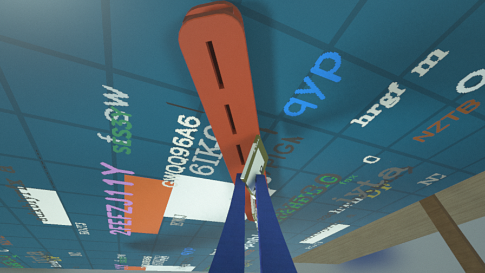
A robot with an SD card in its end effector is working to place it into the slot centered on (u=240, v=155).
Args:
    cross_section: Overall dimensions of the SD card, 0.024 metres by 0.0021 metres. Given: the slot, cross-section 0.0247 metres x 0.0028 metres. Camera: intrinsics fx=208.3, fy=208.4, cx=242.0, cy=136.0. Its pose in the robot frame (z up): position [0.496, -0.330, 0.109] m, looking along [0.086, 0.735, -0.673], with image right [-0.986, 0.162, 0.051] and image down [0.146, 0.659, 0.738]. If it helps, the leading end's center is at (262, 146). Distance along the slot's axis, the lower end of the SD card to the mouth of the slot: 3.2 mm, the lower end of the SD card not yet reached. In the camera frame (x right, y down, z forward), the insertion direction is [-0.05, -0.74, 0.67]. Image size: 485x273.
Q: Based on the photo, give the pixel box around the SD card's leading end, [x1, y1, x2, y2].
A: [256, 134, 268, 157]
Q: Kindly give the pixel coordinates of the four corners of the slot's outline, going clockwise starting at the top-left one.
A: (235, 144), (239, 144), (245, 164), (241, 165)
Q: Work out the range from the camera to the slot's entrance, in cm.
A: 15.1 cm
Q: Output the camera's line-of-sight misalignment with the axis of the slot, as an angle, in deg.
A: 52.9
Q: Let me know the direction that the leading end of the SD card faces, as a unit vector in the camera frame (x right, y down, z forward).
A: [0.31, -0.75, 0.59]
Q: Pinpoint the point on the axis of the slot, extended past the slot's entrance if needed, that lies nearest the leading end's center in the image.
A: (241, 158)
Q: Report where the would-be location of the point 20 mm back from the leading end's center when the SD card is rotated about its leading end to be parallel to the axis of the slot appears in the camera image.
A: (266, 172)
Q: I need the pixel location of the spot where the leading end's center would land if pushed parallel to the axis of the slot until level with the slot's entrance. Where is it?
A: (262, 142)
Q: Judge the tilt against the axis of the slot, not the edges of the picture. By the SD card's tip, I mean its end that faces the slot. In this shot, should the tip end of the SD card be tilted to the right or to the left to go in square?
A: It should be tilted to the left.
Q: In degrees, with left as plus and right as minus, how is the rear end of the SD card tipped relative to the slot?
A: +21.2°
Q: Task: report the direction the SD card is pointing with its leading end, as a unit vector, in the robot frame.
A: [-0.36, -0.01, -0.93]
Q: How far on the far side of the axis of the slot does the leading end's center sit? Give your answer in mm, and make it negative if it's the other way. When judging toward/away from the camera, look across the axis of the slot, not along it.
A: -11.5
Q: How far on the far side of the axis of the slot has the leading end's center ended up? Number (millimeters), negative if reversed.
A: -11.5
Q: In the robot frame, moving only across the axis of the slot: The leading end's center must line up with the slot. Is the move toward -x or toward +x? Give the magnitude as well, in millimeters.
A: 16.5 mm +x
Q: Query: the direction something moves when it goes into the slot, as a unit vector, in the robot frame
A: [0.00, 0.00, -1.00]
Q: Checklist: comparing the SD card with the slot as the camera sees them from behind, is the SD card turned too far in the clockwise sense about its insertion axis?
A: No
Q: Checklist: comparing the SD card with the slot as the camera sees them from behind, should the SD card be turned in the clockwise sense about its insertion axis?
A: Yes
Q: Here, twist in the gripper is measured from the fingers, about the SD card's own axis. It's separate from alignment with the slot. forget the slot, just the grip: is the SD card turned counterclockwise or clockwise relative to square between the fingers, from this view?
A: counterclockwise
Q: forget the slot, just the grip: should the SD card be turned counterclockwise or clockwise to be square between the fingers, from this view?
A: clockwise
